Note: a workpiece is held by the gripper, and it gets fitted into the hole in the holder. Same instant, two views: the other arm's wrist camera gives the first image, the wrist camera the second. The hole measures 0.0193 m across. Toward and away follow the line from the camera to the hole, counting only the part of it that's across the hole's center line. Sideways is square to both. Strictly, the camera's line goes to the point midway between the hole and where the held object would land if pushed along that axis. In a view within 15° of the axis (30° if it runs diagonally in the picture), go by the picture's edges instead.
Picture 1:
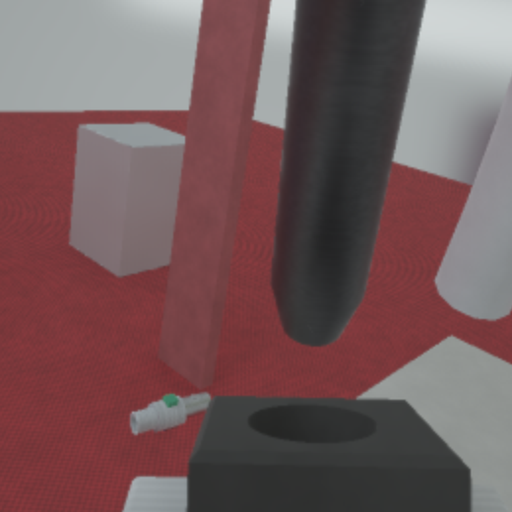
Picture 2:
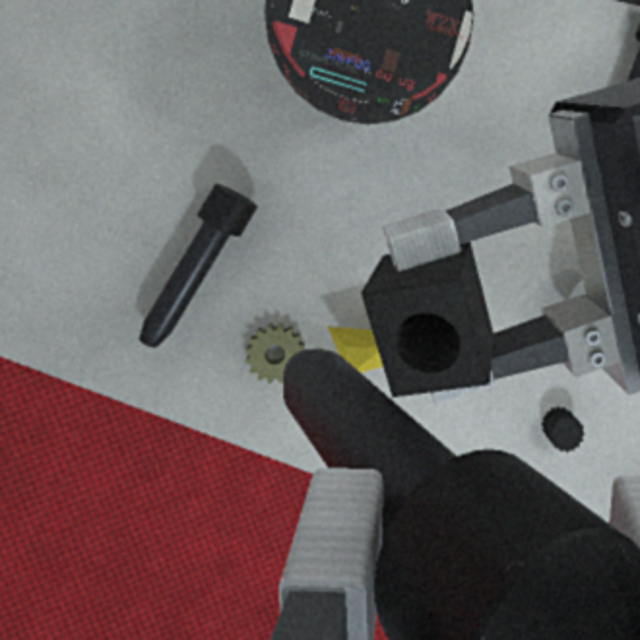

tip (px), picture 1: [311, 322]
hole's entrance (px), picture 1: [311, 421]
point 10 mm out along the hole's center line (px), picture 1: [312, 352]
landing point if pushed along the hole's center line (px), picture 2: [318, 351]
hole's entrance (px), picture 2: [427, 343]
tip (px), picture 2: [306, 372]
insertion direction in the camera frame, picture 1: [-0.02, 0.99, -0.12]

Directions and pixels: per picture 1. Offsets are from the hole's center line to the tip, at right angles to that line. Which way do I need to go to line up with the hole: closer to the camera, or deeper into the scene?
Closer to the camera.

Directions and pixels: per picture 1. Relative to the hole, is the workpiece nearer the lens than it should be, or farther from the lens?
Farther

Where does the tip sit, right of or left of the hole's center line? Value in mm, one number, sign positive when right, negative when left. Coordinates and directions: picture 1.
0
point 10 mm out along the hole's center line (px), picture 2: [421, 362]
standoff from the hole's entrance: 10 mm
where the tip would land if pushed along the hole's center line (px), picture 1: [311, 374]
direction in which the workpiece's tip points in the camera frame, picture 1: [-0.06, 0.85, 0.53]
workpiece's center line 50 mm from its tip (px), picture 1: [344, 101]

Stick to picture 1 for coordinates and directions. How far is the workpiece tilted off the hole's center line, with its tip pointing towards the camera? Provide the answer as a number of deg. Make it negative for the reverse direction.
-38.8

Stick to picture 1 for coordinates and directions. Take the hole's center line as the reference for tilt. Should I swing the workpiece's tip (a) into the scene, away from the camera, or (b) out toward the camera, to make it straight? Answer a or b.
b

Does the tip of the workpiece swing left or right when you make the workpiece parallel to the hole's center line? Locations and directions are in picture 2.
right

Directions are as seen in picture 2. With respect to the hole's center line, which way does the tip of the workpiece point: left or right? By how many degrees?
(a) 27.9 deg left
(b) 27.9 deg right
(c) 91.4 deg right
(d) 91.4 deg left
a
